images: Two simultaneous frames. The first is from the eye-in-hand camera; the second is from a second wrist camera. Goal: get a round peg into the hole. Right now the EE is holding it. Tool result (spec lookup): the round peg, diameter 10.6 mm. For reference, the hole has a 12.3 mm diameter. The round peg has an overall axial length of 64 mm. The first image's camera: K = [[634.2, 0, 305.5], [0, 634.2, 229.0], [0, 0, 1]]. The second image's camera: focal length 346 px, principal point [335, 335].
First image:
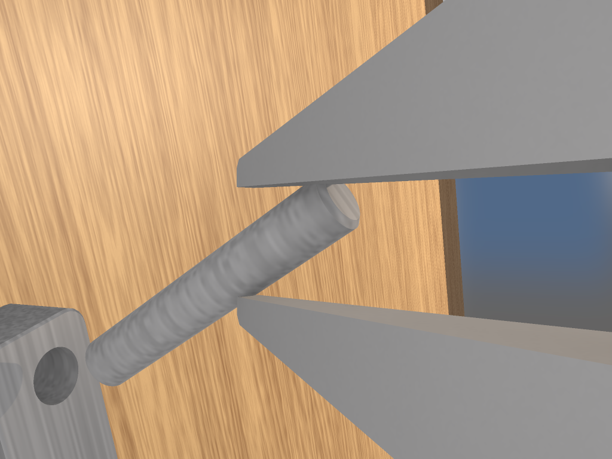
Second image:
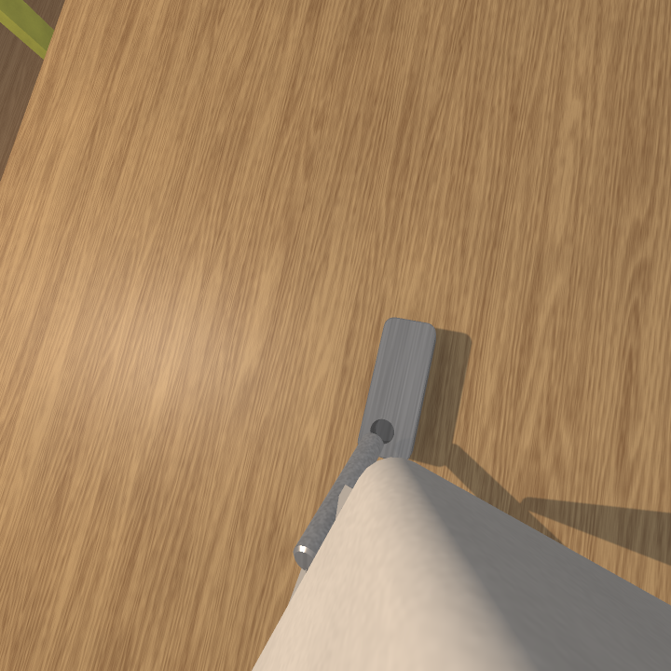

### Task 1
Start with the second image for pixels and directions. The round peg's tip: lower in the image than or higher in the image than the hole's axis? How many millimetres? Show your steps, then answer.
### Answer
Tip at [373, 441], hole at [382, 431]
Gap along the axis ≈ 13.7 mm
Pushed straight in, it lands at [378, 438]
Its miss has a component of 7.0 px toward the bottom of the picture
Scale that way ≈ 2.04 px/mm
Offset = 7.0 / 2.04 = 3.4 mm
Answer: Lower, 3.4 mm
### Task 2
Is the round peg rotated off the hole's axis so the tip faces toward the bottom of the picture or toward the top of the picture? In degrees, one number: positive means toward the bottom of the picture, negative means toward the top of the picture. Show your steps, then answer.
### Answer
Tip at [373, 441]
50 mm back along its center line: [326, 525]
If it were straight, that would be at [346, 456]
The difference has a component of 76.0 px toward the bottom of the picture
At about 3.12 px/mm, that's 76.0 / 3.12 = 24.4 mm
Its back end leans asin(24.4 / 50) = 29° that way, so its tip points toward the top of the picture
Answer: -29
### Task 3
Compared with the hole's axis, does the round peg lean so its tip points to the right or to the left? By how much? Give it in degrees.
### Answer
Right, 11 degrees
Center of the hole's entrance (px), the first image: [56, 375]
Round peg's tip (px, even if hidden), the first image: [105, 363]
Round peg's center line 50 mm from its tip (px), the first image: [278, 242]
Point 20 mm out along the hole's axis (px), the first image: [129, 386]
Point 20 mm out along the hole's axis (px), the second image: [375, 435]
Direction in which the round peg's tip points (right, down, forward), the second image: [0.42, -0.33, 0.84]
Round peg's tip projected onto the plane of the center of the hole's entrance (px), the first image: [56, 357]
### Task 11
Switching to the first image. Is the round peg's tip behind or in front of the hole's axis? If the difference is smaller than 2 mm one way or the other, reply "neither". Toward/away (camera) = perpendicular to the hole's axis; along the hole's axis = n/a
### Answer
neither
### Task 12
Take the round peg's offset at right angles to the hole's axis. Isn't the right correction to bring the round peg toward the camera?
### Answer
No
